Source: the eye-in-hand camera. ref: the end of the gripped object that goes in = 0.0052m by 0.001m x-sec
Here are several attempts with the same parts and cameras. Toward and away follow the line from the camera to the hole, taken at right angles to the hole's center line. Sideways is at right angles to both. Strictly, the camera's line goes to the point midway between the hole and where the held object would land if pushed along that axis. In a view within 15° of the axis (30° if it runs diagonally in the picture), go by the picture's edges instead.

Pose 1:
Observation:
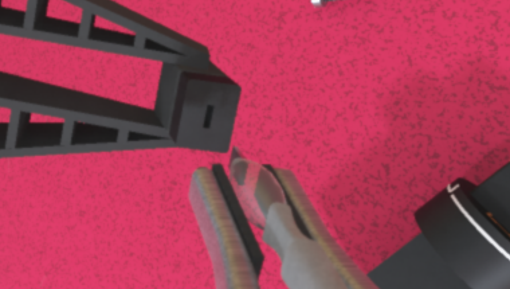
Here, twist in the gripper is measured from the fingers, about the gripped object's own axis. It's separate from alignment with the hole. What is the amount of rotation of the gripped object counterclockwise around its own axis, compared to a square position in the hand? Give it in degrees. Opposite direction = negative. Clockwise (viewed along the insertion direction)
-9
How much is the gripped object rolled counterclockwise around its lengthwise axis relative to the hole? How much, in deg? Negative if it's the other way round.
-1
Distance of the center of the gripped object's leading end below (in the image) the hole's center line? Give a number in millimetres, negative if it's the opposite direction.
3.2
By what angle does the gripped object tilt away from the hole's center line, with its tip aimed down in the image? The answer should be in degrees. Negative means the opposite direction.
1
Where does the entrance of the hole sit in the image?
[208, 116]
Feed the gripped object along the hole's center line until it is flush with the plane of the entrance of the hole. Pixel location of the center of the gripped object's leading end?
[209, 129]

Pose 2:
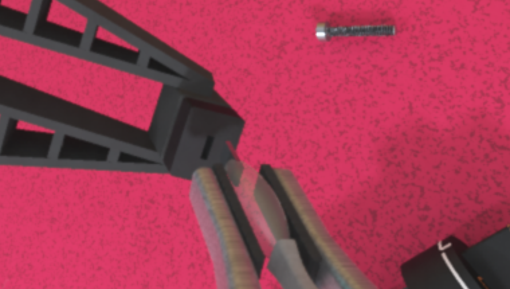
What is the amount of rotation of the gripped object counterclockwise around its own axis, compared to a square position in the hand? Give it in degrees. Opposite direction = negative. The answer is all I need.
-4
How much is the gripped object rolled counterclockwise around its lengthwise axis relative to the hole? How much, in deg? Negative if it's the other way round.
11
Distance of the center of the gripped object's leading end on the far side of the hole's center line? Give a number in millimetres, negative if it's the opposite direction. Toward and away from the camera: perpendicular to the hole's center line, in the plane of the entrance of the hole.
-2.0
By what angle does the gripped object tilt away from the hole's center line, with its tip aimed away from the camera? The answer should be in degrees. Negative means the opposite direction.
-14
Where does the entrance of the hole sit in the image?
[207, 147]
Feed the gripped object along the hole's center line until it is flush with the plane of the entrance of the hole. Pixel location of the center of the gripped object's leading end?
[212, 134]

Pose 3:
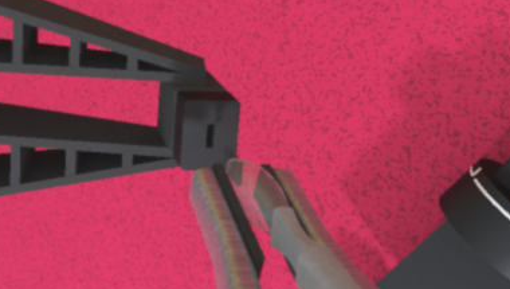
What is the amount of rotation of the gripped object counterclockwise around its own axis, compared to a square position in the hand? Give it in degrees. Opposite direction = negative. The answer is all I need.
0
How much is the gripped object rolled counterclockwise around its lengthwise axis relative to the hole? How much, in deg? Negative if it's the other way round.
0
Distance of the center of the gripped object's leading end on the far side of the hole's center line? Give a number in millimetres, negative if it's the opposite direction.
0.0
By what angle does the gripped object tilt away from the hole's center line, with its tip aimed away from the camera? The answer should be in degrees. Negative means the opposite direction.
0
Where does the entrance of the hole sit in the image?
[210, 135]
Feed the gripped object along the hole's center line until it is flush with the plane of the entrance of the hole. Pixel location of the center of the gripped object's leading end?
[210, 135]

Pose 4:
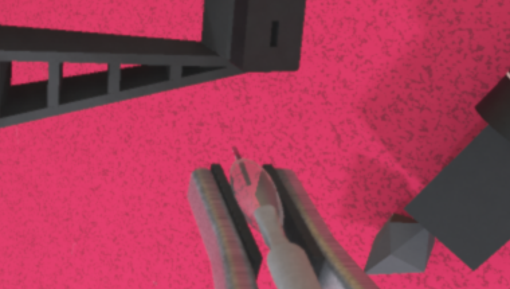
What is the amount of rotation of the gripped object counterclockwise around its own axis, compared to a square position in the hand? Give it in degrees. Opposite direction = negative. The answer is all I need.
23
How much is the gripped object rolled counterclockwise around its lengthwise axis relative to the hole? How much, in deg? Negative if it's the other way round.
23
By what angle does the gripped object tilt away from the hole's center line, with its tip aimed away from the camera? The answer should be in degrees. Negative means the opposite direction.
13
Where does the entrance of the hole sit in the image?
[274, 33]
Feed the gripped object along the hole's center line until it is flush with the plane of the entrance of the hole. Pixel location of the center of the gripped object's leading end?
[230, 149]

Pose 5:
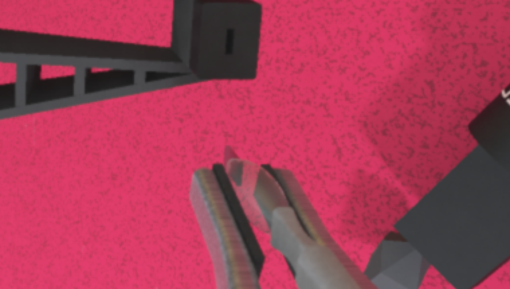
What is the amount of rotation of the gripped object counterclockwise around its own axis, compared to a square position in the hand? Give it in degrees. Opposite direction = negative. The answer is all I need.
0
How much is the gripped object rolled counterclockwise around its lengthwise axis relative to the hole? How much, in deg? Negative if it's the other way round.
0
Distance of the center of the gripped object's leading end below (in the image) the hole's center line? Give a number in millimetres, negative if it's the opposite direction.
24.6
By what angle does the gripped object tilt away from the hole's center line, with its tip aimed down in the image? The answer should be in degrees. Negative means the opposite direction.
0
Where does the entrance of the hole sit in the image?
[229, 41]
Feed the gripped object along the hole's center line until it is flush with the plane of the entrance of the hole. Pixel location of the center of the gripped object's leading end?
[217, 145]

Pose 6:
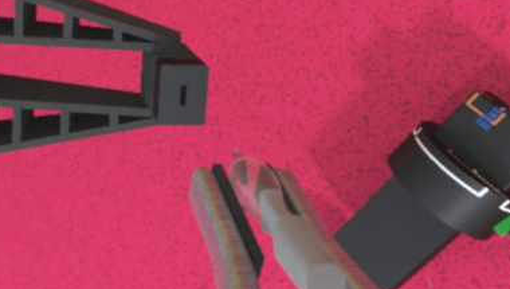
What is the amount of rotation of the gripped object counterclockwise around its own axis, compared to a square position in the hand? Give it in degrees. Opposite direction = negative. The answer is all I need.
4
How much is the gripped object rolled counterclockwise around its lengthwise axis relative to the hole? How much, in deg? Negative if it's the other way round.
5
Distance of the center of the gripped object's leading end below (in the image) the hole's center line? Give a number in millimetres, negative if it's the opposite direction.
1.4
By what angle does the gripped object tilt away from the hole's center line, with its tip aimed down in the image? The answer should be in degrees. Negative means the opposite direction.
8
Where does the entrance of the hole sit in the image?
[183, 95]
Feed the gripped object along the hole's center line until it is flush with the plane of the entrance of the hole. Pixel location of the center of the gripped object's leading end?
[187, 100]

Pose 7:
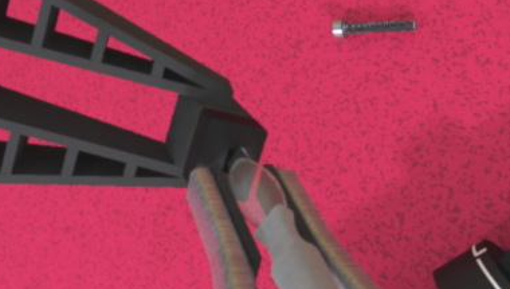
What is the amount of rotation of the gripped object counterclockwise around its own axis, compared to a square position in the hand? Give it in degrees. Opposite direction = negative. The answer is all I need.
-31
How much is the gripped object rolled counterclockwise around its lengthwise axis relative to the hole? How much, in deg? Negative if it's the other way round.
-20
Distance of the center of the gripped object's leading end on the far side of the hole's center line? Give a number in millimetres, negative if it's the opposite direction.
-0.1
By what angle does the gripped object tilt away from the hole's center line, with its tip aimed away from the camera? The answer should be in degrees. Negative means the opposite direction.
6
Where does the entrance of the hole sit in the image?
[229, 160]
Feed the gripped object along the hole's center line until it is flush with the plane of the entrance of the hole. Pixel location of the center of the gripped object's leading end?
[234, 155]

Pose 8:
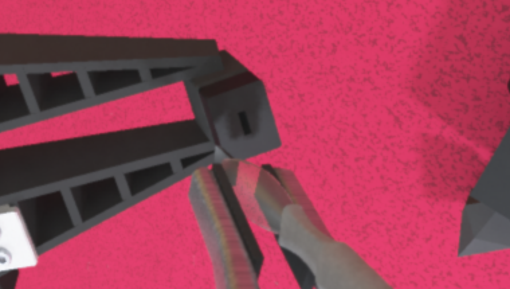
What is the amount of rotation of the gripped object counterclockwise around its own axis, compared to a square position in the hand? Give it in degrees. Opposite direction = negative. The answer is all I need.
-3
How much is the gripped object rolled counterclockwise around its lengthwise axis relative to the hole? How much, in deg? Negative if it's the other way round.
-24
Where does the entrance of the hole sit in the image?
[244, 123]
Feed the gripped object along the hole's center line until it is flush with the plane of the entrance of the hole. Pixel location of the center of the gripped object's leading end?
[207, 144]
